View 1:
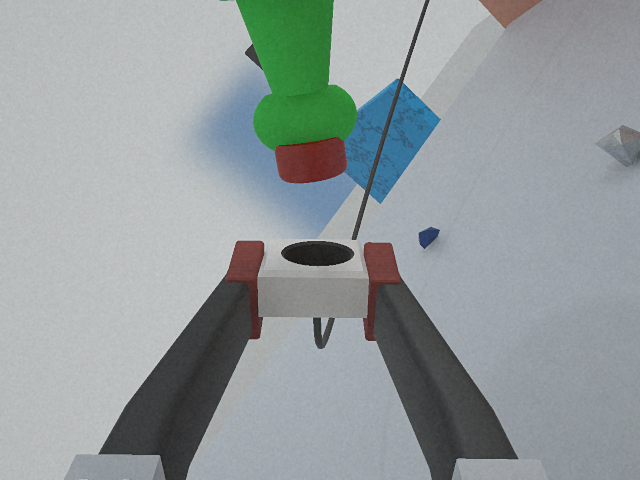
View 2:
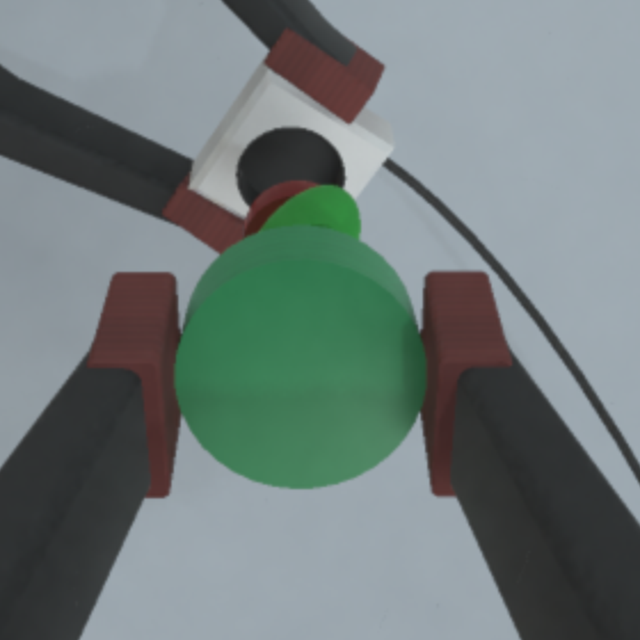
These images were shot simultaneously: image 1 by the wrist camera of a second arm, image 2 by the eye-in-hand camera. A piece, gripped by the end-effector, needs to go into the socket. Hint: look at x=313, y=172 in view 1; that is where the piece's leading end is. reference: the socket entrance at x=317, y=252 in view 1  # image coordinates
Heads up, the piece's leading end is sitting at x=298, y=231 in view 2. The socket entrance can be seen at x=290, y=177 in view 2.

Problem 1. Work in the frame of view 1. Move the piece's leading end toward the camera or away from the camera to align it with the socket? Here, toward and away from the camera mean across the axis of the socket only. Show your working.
View 1: tip at x=313, y=172, socket at x=317, y=252
View 2: tip at x=298, y=231, socket at x=290, y=177
Let g be the gap along the axis, d the offset away from view 1's camera, and s the offset to the right in view 1
s ≈ -1.8 mm
In view 1 it looks 27.1 mm out along the axis: 0.94 g + 0.35 d = 27.1
In view 2 it looks 1.8 mm across the axis (right is positive): 0.85 d - 0.52 s = 1.8
Solving: g = 28.5 mm, d = 1.0 mm
Final answer: Toward
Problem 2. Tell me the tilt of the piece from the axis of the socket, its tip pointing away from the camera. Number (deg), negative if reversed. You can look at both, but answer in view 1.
+5
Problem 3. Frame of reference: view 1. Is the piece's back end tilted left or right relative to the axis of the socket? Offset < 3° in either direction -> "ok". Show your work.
Tip at x=313, y=172
50 mm back along its center line: x=288, y=11
If it were straight, that would be at x=315, y=10
The difference has a component of 26.4 px left
At about 3.31 px/mm, that's 26.4 / 3.31 = 8.0 mm
Its back end leans asin(8.0 / 50) = 9° that way, so its tip points right
Final answer: Left
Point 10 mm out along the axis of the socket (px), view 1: x=318, y=225
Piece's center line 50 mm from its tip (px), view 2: x=299, y=322
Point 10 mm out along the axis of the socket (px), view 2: x=290, y=196
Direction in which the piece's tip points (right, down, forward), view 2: [-0.02, -0.33, 0.94]
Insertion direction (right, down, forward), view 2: [-0.01, -0.50, 0.87]
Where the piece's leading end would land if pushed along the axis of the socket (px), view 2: x=298, y=173
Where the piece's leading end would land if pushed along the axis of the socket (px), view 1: x=312, y=251
